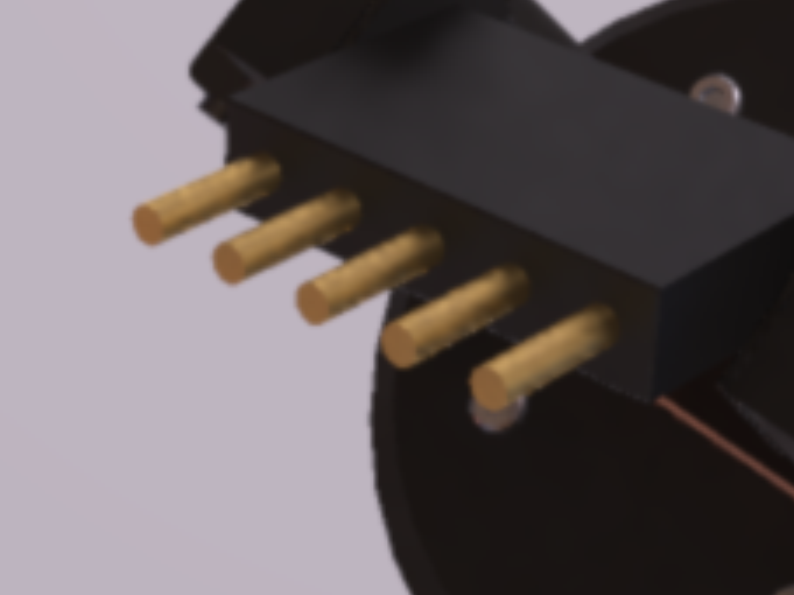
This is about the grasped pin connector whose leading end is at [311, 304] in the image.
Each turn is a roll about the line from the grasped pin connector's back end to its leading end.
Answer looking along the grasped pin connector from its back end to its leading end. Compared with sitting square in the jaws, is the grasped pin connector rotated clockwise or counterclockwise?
Clockwise
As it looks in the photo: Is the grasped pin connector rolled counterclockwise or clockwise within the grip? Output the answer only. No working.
Counterclockwise
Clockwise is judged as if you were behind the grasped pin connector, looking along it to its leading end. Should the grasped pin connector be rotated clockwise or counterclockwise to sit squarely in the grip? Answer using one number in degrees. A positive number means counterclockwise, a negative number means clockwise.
10
